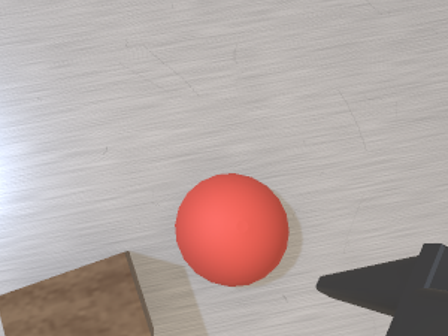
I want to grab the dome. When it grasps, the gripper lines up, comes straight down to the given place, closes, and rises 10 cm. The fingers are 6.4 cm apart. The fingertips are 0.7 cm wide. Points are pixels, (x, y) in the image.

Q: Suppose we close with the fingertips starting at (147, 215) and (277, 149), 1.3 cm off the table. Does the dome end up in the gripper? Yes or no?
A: No
